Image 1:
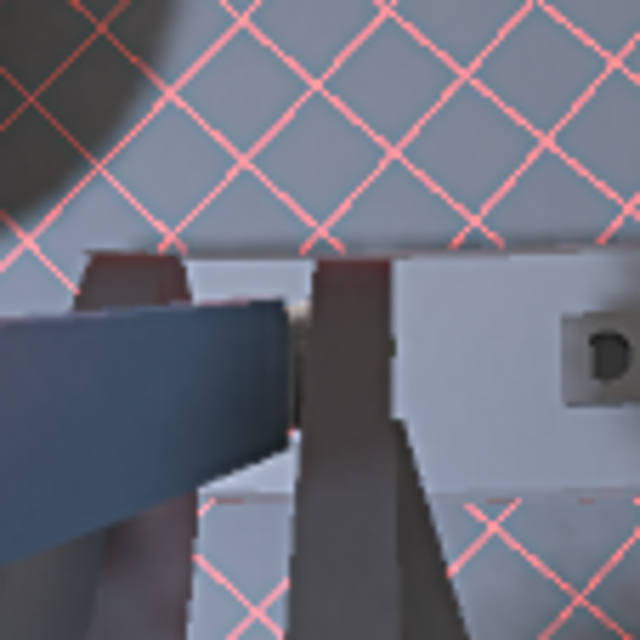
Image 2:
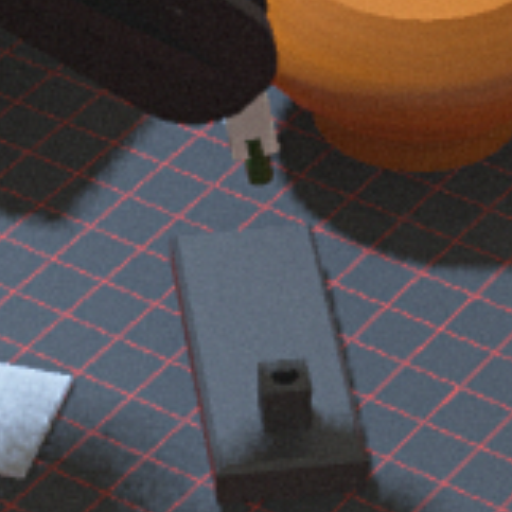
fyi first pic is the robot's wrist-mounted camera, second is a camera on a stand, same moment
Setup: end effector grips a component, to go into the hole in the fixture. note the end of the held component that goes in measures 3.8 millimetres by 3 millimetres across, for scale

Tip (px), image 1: (368, 346)
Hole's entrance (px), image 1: (606, 356)
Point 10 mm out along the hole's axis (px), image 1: (609, 342)
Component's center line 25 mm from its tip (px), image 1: (251, 377)
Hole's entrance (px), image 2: (284, 375)
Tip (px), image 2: (261, 179)
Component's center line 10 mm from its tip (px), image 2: (248, 119)
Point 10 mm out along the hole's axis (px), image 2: (285, 320)
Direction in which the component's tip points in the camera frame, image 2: [0.16, 0.85, 0.50]
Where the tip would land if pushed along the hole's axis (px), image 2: (261, 307)
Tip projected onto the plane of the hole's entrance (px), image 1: (402, 377)
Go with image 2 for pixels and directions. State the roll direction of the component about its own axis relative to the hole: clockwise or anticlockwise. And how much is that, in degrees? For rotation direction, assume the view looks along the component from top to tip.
Hard to tell from this view: somewhere between 14 deg clockwise and 14 deg anticlockwise. A closer look or another angle would help.
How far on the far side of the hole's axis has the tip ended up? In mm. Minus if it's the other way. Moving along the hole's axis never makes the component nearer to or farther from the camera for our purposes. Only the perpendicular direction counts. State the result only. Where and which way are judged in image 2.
15.4
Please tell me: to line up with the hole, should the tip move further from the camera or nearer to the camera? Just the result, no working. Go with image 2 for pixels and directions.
Nearer
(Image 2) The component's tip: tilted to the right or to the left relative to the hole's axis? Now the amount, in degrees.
Right, 11 deg
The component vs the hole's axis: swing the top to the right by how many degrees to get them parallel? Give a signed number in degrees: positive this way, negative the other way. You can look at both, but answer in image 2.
11
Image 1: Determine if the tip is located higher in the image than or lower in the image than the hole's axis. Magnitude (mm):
Lower, 1.3 mm
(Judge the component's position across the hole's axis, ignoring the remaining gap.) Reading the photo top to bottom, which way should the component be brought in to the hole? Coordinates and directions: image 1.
Toward the top
